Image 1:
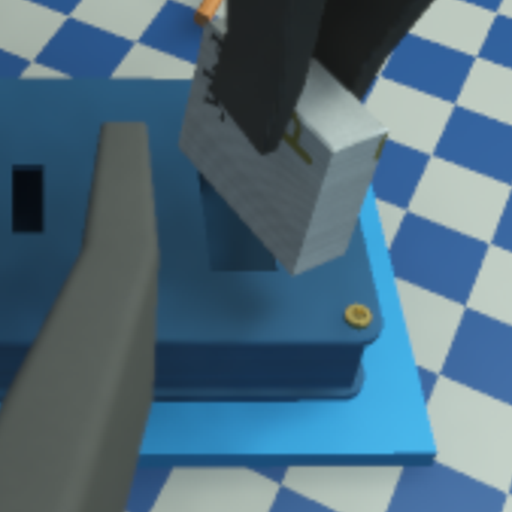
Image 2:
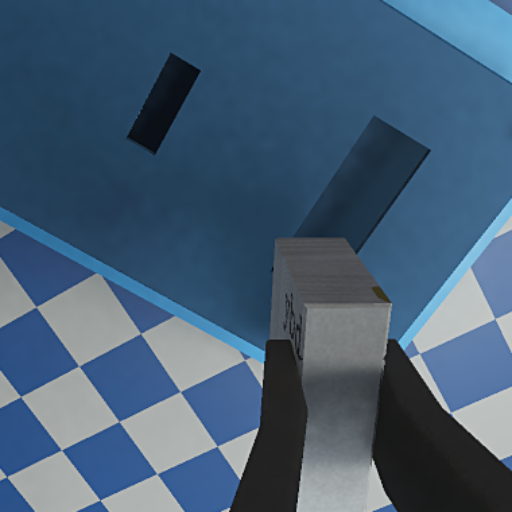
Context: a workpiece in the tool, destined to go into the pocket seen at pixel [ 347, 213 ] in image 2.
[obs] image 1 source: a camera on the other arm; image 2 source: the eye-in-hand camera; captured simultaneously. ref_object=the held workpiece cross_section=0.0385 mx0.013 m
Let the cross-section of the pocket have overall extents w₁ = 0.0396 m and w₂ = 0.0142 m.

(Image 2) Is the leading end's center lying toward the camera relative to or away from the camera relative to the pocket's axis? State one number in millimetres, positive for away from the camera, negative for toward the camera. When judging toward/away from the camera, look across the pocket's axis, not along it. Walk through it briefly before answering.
Image 2: leading end at x=302, y=330, pocket at x=347, y=213
Image 1: leading end at x=258, y=200, pocket at x=233, y=198
Let g be the gap along the axis, d the offset away from image 2's camera, and s the offset to the right in image 2
s ≈ -15.1 mm
In image 2 it looks 17.3 mm out along the axis: 0.31 g + 0.94 d + 0.14 s = 17.3
In image 1 it looks 0.7 mm out along the axis: 0.66 g - 0.34 d + 0.67 s = 0.7
Solving: g = 23.1 mm, d = 13.0 mm
Answer: 13.0
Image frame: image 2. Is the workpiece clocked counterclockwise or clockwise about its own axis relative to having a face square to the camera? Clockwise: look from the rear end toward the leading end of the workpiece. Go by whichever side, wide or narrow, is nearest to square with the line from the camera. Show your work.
Across its leading end, its midline runs from x=272, y=330 to x=332, y=330
Square to the camera, that would run from x=274, y=341 to x=331, y=319
So it's rolled about 23° clockwise
Answer: Clockwise
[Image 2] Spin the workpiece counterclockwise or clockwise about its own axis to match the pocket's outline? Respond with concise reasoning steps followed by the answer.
Across its leading end, its midline runs from x=272, y=330 to x=332, y=330
Matched to the pocket, that would run from x=276, y=317 to x=327, y=343
So it's rolled about 29° counterclockwise
Answer: Clockwise
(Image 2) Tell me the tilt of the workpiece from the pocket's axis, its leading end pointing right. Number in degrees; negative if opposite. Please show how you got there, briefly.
Leading end at x=302, y=330
30 mm back along its center line: x=332, y=407
If it were straight, that would be at x=315, y=409
The difference has a component of 16.9 px right
At about 6.28 px/mm, that's 16.9 / 6.28 = 2.7 mm
Its rear end leans asin(2.7 / 30) = 5° that way, so its leading end points left
Answer: -5
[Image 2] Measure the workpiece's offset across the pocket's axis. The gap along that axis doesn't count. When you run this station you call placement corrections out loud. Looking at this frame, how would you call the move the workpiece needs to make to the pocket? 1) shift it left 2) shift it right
2
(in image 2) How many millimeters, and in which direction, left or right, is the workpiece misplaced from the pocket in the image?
15.1 mm, left
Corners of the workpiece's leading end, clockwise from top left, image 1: x=180, y=149, x=227, y=132, x=340, y=254, x=292, y=275
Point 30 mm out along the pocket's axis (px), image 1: x=251, y=103
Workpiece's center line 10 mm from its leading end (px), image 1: x=268, y=164
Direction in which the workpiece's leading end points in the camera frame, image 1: [-0.11, 0.74, 0.66]
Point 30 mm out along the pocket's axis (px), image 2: x=368, y=260
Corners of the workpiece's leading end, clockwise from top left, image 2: x=277, y=239, x=341, y=239, x=325, y=412, x=267, y=412
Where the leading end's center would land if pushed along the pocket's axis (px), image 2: x=295, y=287
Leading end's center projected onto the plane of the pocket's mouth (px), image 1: x=243, y=271
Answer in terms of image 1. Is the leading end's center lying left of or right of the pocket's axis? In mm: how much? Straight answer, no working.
Right, 5.1 mm
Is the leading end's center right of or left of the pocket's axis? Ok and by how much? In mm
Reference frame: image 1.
Right, 5.1 mm
